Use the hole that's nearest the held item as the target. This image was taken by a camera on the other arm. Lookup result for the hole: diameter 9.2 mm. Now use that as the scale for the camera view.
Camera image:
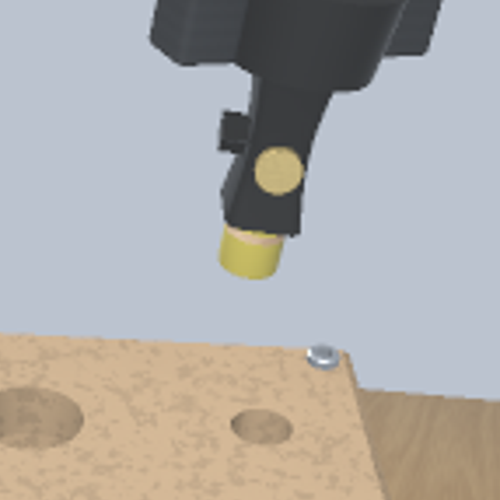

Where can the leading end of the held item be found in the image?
(247, 264)
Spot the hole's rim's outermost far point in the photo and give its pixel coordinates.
(263, 409)
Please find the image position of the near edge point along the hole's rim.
(259, 444)
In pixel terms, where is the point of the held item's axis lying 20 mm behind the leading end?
(277, 138)
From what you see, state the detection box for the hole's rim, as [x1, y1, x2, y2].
[230, 408, 292, 445]
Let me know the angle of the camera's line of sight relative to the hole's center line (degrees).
55
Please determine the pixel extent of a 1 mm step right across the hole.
6.8
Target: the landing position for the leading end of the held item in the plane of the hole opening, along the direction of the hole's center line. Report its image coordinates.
(229, 399)
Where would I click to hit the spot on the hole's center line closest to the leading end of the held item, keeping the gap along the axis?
(281, 290)
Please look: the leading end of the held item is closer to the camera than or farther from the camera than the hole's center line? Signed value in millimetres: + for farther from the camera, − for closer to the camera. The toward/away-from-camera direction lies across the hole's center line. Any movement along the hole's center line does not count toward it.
6.1
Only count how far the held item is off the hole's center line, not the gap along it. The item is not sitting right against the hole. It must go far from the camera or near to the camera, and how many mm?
Near to the camera, by 6.1 mm.
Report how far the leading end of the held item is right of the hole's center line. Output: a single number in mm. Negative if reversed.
-5.3
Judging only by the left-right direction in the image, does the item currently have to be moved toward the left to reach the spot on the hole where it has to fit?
No
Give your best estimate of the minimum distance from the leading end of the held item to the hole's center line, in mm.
8.0
